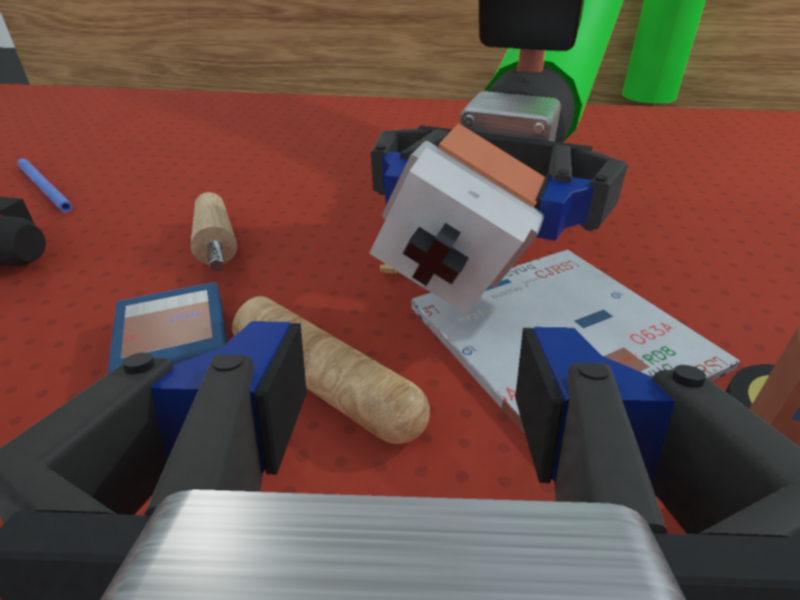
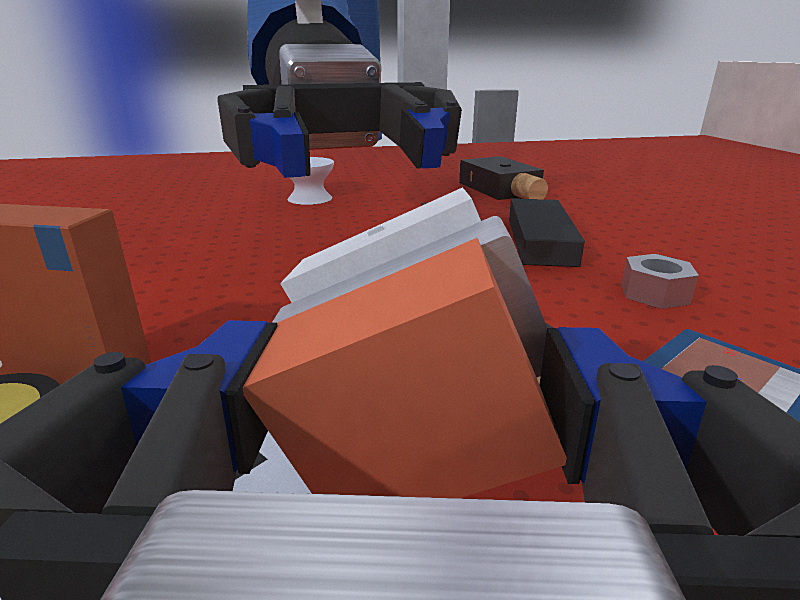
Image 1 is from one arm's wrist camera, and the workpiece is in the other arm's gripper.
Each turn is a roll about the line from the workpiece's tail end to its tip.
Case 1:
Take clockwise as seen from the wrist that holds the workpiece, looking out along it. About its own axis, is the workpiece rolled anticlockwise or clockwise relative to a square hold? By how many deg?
anticlockwise, 25°
